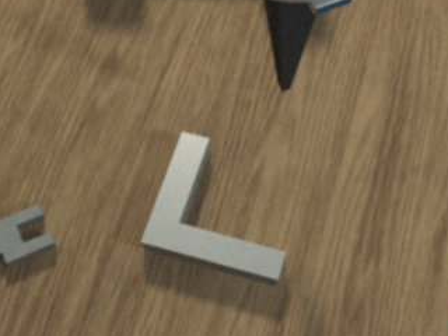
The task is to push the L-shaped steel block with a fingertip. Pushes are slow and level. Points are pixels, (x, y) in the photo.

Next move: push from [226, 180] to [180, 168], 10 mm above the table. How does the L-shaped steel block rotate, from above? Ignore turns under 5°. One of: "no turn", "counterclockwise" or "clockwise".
counterclockwise
